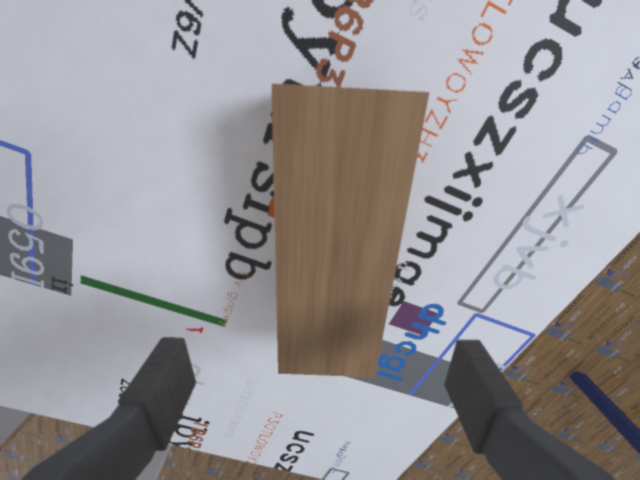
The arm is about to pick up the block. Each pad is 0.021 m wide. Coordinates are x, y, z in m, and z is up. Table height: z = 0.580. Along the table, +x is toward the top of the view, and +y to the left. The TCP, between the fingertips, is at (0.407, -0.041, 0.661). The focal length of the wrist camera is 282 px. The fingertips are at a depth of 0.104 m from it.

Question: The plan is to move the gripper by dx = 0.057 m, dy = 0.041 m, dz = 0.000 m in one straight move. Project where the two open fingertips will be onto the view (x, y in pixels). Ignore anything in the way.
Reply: (8, 215) and (344, 217)

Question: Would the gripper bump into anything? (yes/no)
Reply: no

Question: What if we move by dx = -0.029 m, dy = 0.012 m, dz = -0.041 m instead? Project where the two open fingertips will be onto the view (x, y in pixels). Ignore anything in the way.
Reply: (210, 337) and (385, 338)

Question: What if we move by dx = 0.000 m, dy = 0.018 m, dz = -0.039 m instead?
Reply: (186, 296) and (379, 298)
